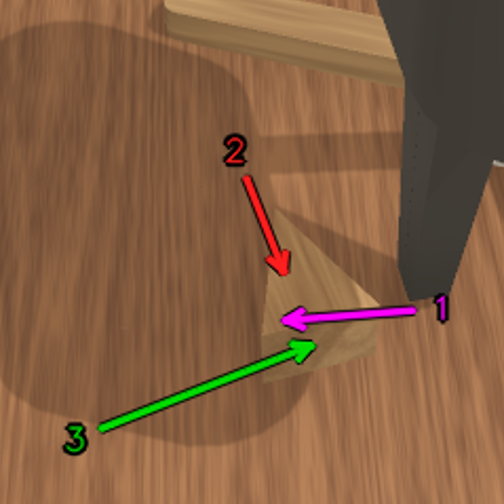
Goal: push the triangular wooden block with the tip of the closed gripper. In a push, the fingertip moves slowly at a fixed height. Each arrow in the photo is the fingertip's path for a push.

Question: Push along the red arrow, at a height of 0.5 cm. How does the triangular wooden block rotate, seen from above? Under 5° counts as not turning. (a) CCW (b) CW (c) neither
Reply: c
